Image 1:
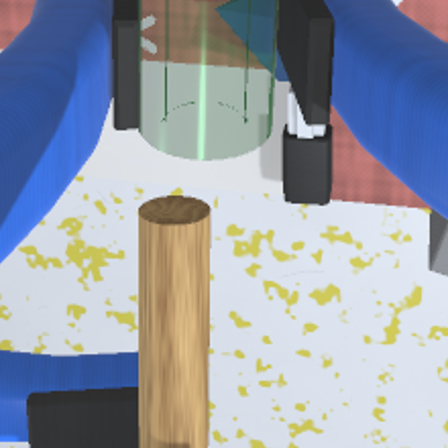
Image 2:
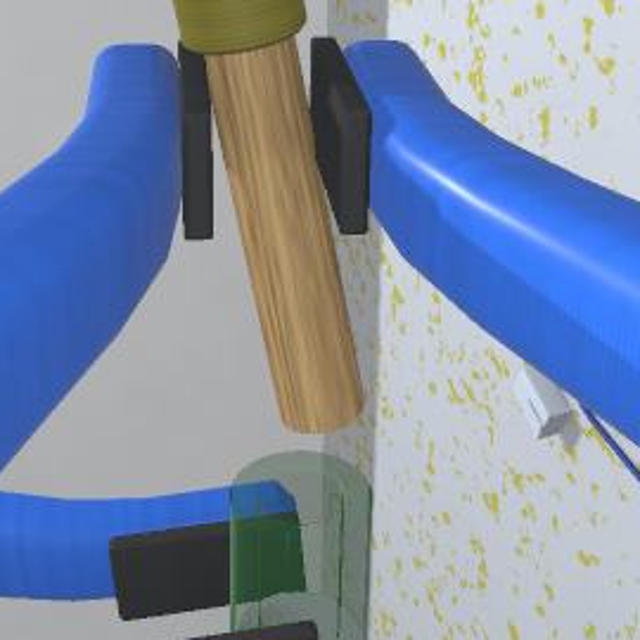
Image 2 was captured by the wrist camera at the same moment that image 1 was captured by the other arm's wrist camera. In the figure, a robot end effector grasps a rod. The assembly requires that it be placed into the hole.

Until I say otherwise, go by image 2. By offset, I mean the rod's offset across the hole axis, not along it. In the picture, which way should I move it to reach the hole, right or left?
left
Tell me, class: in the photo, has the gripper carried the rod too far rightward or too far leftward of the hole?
It has carried it too far rightward.
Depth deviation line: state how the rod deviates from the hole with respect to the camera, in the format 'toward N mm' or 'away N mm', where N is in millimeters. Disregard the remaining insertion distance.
toward 3 mm
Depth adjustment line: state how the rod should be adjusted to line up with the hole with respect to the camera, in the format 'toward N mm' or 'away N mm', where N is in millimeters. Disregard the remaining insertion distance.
away 3 mm
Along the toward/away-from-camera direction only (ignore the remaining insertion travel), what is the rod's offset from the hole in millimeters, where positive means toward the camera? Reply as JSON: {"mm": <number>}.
{"mm": 3}
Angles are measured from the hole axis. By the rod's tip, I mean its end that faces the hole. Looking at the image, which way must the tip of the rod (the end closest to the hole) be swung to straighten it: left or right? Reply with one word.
left
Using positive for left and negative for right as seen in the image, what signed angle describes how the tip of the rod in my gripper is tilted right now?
-11.1°
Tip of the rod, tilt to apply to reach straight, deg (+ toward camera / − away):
1.5°
